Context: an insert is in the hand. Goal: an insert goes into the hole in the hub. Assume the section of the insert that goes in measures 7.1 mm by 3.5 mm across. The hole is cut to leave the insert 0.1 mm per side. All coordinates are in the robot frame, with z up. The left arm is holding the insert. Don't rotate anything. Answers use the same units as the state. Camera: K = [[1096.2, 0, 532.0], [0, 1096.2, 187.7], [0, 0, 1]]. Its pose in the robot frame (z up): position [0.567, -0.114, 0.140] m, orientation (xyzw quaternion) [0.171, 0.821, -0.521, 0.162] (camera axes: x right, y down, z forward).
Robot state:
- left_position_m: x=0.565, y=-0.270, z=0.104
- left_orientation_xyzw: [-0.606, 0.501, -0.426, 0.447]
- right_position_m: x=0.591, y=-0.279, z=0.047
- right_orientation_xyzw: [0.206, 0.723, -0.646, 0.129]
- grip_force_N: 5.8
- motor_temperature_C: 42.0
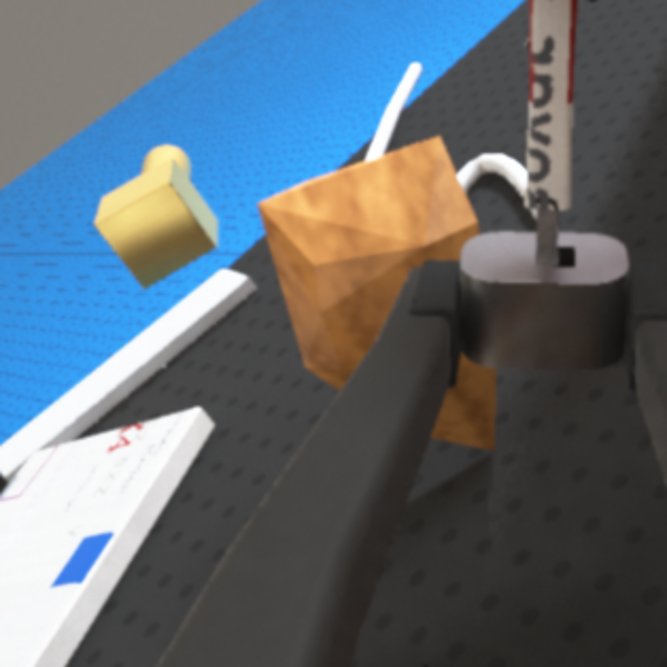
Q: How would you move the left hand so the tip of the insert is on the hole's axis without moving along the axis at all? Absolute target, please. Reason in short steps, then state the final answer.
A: Now at x=0.565, y=-0.270, z=0.104
Move by x=-0.003, y=-0.003, z=-0.002
x: 0.565 - 0.003 = 0.562
y: -0.270 - 0.003 = -0.273
z: 0.104 - 0.002 = 0.102
Answer: x=0.562, y=-0.273, z=0.102

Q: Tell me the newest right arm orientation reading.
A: [0.206, 0.723, -0.646, 0.129]
